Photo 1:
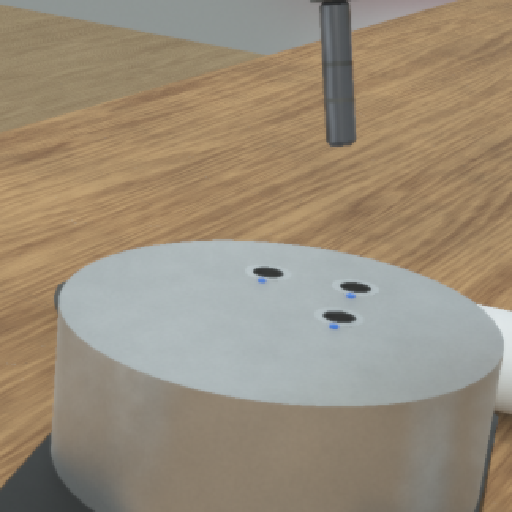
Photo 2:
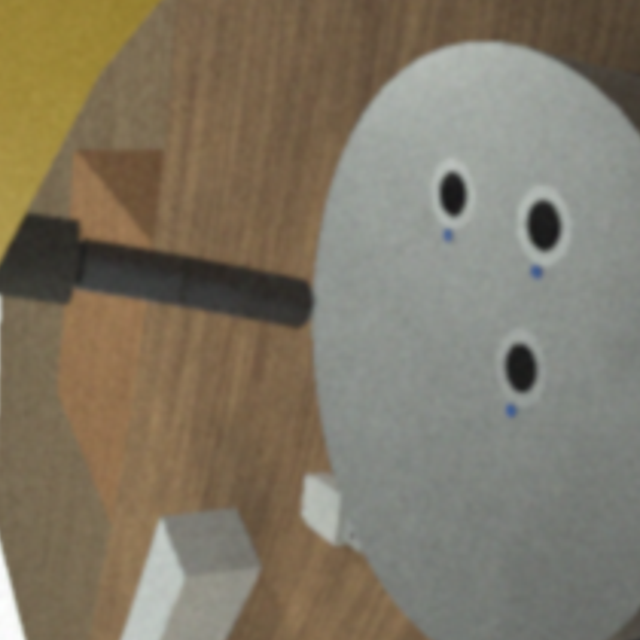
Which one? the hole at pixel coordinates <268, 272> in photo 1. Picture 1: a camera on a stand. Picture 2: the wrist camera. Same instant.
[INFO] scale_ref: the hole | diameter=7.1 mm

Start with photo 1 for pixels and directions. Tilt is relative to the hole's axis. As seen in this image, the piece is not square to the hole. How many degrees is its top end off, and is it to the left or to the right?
9 degrees, to the left

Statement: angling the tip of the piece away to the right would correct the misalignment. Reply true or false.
false

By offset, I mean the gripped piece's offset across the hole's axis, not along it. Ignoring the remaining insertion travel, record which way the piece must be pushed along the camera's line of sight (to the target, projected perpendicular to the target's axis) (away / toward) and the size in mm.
Away, 15 mm

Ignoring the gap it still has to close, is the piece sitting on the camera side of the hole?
Yes

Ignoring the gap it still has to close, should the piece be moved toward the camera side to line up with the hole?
No

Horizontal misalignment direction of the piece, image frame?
right

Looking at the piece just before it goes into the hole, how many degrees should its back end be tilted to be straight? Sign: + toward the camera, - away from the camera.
+11°

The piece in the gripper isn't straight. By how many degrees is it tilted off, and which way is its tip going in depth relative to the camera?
11°, tip toward the camera
